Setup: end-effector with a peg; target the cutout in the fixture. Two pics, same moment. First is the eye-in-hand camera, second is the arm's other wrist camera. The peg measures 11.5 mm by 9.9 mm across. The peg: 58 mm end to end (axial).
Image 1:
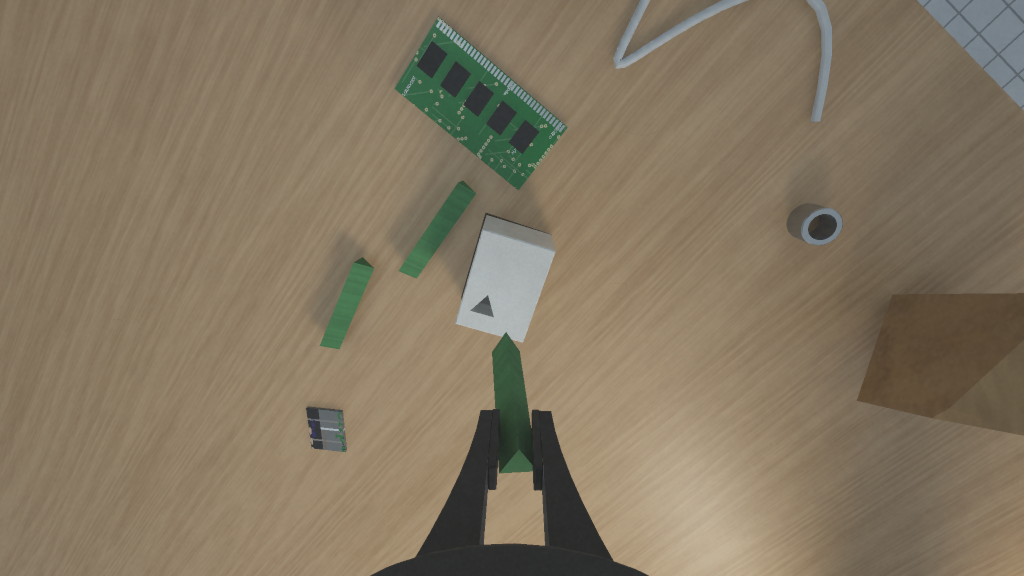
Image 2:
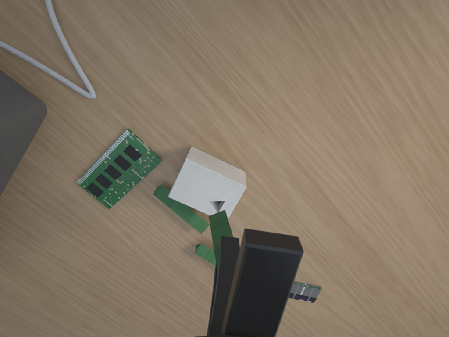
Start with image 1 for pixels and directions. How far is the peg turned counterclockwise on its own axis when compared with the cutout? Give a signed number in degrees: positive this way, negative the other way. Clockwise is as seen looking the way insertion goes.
17

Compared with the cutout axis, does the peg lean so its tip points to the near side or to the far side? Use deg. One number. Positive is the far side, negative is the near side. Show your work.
Tip at (505,345)
50 mm back along its center line: (516,442)
If it were straight, that would be at (502,424)
The difference has a component of 18.3 px to the far side
At about 2.67 px/mm, that's 18.3 / 2.67 = 6.9 mm
Its back end leans asin(6.9 / 50) = 8° that way, so its tip points to the near side
Answer: -8

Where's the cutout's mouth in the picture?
(484,307)

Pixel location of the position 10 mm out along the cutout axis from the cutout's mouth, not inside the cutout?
(482,316)

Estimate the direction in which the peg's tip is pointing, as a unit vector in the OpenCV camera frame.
[-0.08, -0.49, 0.87]

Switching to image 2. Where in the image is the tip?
(218,217)

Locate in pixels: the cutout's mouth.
(217,205)

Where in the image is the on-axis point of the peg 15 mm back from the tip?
(221,228)

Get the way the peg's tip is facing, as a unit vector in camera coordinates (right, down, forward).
[-0.13, -0.30, 0.94]

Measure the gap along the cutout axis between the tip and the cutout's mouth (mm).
36.1

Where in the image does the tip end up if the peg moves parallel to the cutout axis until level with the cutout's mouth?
(221,192)

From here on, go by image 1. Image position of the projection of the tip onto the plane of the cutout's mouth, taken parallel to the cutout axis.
(507,309)

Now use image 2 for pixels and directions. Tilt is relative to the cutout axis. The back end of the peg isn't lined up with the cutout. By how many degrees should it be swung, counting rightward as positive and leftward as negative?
-9°

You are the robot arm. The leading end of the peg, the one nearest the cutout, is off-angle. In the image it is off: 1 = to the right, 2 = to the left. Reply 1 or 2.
2

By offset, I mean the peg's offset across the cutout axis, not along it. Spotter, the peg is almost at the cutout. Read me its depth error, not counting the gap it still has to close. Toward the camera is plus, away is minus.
+11.4 mm

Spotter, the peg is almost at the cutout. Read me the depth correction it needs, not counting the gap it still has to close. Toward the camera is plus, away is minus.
-11.4 mm

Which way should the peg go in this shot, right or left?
It should go left.

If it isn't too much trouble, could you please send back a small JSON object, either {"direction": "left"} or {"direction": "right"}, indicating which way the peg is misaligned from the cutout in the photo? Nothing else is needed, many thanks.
{"direction": "right"}
